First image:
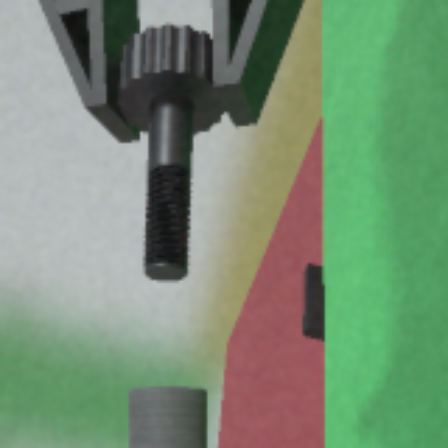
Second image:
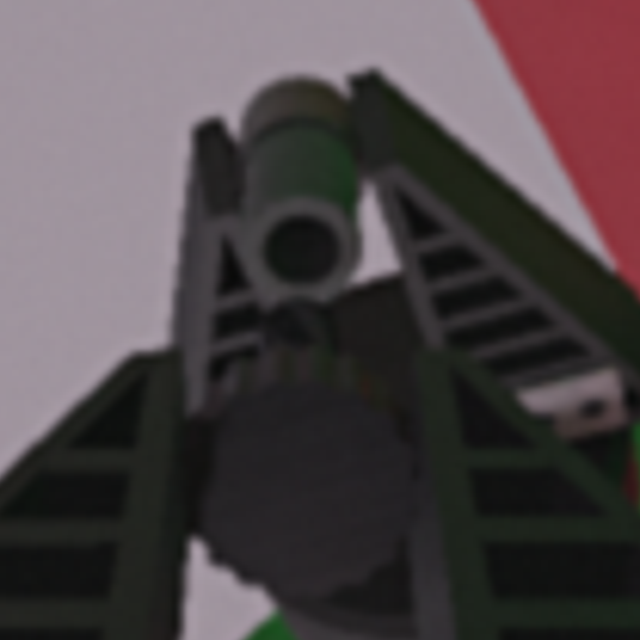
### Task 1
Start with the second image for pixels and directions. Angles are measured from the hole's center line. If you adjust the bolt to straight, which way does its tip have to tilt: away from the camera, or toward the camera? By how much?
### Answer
Toward the camera, 7 degrees
